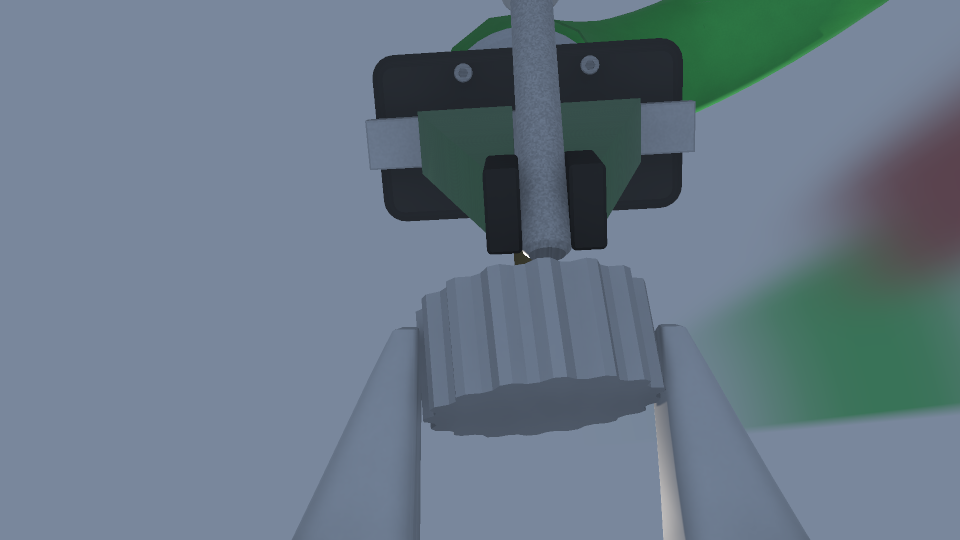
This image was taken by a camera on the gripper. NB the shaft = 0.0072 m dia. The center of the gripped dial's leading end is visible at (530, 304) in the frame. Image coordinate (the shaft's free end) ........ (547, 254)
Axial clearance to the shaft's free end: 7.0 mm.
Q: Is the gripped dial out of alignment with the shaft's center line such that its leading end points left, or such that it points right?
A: left
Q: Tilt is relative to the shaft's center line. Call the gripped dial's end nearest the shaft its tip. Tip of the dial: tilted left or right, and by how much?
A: Left by 4.1°
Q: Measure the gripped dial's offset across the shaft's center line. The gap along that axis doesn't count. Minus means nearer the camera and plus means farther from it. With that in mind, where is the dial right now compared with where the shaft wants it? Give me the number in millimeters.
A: +2 mm
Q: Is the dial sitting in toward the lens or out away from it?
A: out
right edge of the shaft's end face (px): (566, 253)
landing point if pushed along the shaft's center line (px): (528, 261)
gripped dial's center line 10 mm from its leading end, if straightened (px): (533, 371)
